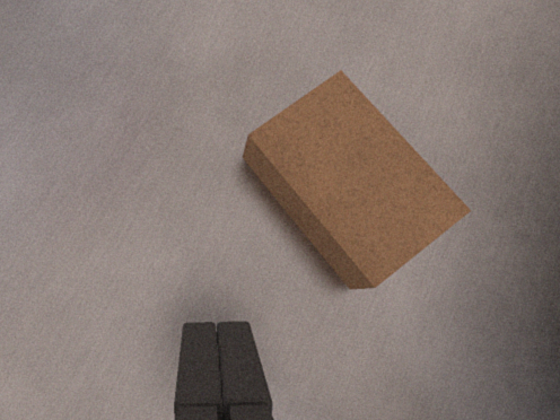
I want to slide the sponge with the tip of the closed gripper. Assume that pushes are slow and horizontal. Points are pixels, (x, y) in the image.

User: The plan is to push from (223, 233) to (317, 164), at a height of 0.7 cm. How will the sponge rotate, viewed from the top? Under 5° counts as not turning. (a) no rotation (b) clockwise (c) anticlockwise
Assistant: b
